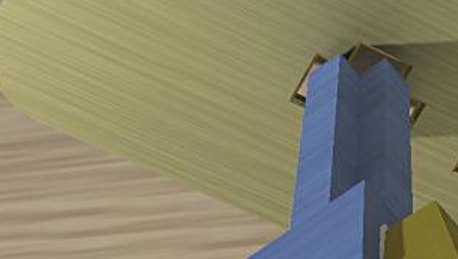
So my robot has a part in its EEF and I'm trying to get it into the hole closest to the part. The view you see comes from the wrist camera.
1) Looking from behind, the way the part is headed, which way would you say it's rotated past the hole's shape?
Clockwise.
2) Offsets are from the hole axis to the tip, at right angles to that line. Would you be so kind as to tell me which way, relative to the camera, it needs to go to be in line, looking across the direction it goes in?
Away from the camera
